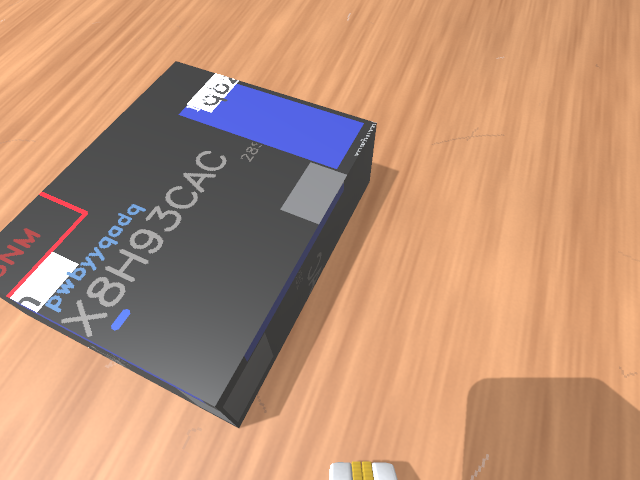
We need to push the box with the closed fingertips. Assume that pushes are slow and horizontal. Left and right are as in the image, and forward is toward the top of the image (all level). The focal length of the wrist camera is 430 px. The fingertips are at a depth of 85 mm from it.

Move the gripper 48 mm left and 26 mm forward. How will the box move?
It slides, and turns clockwise by about 25° (seen from above).
